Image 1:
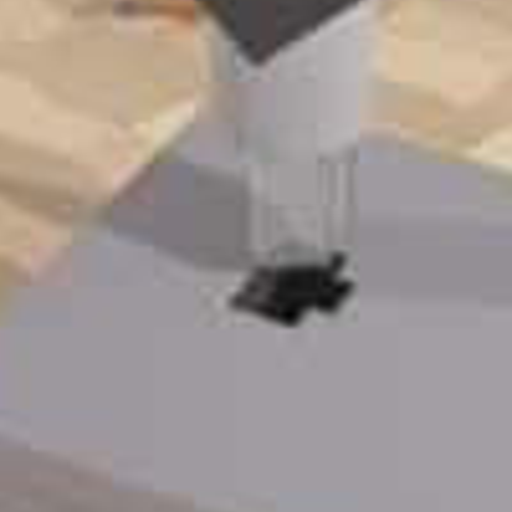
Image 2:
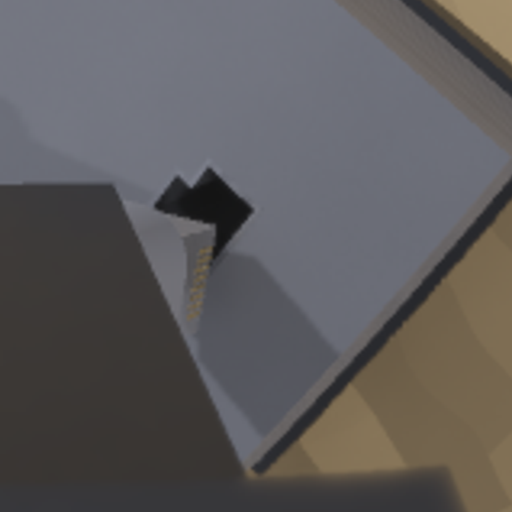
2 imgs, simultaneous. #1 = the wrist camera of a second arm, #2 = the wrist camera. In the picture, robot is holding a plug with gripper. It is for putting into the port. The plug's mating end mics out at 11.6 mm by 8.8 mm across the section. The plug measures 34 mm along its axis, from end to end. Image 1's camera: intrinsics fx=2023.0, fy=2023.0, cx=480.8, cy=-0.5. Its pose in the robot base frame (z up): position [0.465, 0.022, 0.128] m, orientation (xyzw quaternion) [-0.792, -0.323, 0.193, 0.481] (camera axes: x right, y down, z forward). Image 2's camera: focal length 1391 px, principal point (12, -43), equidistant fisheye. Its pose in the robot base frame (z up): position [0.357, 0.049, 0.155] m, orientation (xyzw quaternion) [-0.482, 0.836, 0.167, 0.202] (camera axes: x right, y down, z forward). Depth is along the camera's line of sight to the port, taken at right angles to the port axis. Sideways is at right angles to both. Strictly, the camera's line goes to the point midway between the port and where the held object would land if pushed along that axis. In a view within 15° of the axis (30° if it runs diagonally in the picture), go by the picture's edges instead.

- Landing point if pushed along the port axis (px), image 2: (193, 265)
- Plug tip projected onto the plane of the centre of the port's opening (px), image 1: (287, 252)
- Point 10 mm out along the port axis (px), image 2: (155, 247)
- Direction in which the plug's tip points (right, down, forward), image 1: [-0.05, 0.81, 0.58]
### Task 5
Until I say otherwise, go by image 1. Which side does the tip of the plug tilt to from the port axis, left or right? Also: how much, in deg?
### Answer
Right, 3°
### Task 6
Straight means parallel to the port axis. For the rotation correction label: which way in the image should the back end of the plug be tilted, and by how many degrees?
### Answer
Right, 3°
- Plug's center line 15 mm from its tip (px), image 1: (287, 92)
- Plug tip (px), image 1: (289, 223)
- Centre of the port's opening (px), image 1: (289, 281)
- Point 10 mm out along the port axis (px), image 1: (294, 189)
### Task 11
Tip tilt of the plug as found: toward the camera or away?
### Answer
As found, the tip is tilted 6° away from the camera.
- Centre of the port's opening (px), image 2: (200, 228)
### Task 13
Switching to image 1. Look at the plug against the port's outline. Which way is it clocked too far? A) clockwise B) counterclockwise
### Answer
B
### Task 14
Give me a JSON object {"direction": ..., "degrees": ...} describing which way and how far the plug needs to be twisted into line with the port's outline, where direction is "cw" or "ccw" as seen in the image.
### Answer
{"direction": "cw", "degrees": 30}
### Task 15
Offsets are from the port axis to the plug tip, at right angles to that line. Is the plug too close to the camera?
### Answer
No.
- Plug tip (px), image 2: (179, 272)
